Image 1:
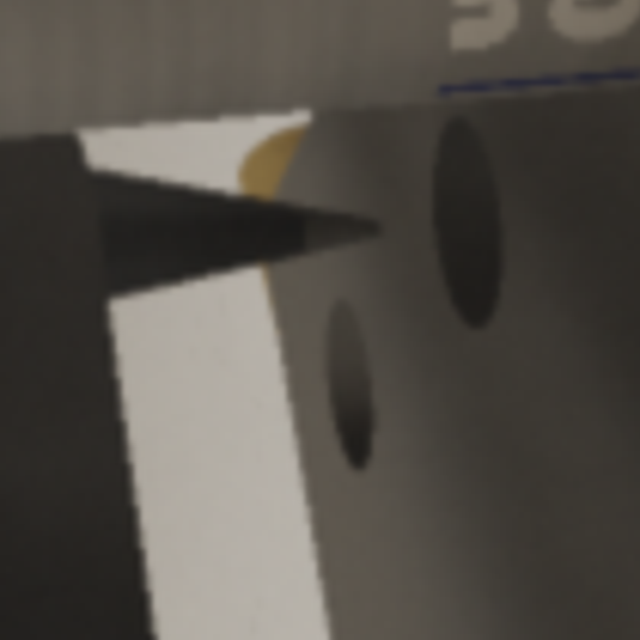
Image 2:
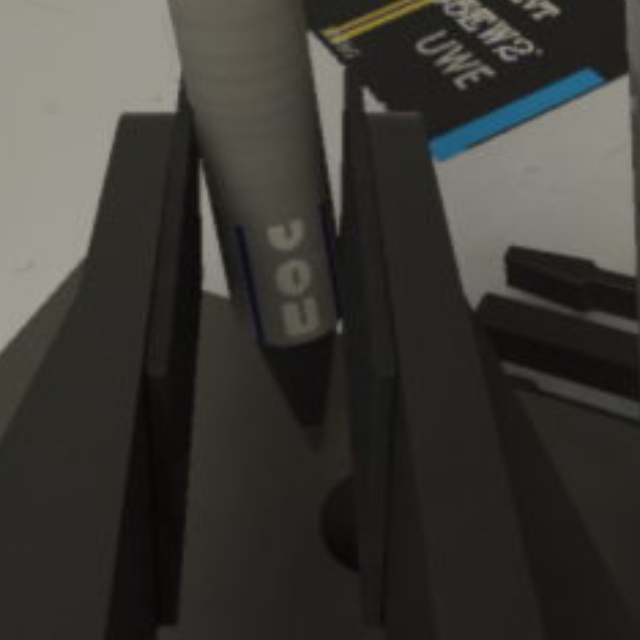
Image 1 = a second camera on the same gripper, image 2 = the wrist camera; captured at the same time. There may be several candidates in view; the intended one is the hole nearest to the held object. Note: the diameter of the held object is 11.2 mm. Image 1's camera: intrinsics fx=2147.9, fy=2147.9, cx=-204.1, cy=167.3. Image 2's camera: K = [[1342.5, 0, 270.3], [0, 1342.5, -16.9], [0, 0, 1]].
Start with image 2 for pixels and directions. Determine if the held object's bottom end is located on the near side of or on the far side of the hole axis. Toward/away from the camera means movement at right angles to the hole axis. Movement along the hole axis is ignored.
far side
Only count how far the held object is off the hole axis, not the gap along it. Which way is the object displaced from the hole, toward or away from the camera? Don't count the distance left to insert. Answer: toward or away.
away
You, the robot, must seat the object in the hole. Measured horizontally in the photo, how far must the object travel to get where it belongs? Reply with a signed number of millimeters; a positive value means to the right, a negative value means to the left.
+4.9 mm
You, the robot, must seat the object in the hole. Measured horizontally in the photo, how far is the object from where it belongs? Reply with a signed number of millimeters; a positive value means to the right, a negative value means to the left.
-4.9 mm
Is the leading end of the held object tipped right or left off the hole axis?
left
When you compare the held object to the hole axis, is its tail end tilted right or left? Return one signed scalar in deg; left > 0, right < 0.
-2
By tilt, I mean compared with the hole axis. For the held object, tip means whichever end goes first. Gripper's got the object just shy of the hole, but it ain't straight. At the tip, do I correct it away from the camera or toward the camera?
Away
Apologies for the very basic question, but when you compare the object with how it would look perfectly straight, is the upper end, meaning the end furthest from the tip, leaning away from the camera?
Yes
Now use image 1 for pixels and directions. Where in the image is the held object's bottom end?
(378, 228)
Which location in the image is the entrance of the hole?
(465, 222)
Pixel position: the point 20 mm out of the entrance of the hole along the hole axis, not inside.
(126, 250)
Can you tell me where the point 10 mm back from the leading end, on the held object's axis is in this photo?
(218, 232)
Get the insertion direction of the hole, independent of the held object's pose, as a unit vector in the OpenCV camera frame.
[1.00, -0.08, 0.00]
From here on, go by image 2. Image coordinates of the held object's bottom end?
(316, 447)
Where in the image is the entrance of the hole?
(382, 518)
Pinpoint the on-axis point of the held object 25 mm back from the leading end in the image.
(282, 262)
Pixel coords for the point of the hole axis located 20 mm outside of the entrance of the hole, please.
(354, 382)
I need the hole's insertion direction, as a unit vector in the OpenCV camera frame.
[0.17, 0.83, 0.53]
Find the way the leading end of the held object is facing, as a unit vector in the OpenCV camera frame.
[0.14, 0.87, 0.48]
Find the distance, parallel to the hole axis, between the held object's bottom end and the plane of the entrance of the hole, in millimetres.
2.6 mm
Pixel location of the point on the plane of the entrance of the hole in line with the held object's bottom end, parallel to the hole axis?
(320, 464)
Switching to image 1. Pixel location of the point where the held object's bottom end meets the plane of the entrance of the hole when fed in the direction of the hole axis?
(419, 225)
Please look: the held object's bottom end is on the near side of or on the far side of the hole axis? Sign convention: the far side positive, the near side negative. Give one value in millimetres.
9.4
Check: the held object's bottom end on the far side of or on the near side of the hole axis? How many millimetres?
9.4 mm to the far side
